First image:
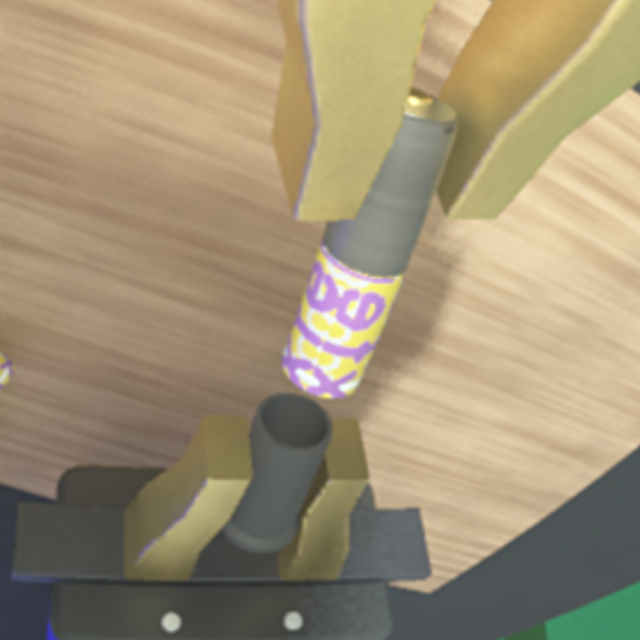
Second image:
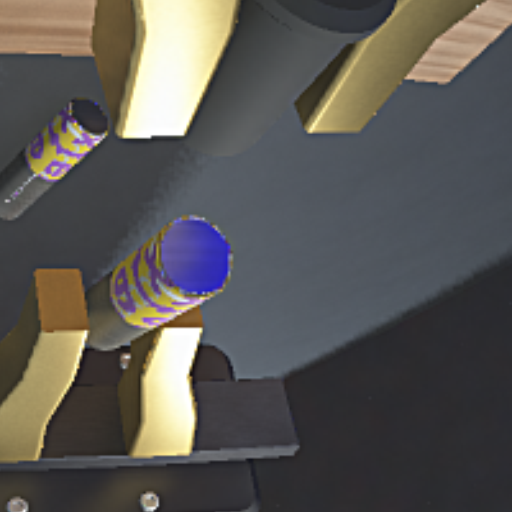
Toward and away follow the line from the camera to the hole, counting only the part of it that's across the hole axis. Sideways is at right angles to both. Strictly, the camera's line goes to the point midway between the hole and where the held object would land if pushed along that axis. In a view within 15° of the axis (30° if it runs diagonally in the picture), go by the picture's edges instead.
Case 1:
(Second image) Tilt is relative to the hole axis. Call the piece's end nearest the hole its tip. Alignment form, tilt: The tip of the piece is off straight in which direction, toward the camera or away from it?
The tip is off straight by 2° away from the camera.
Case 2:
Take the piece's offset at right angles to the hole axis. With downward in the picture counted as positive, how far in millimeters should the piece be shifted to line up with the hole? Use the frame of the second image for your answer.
-14.7 mm
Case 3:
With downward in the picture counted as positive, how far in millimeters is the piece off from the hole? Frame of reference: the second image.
+14.7 mm
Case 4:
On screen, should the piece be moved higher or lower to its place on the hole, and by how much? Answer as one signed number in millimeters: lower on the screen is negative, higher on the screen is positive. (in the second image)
+14.7 mm
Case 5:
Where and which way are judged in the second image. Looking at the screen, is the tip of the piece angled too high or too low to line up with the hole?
Too low
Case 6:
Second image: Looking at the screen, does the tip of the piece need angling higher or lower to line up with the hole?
Higher
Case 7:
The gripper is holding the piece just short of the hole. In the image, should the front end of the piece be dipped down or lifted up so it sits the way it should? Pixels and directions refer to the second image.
up
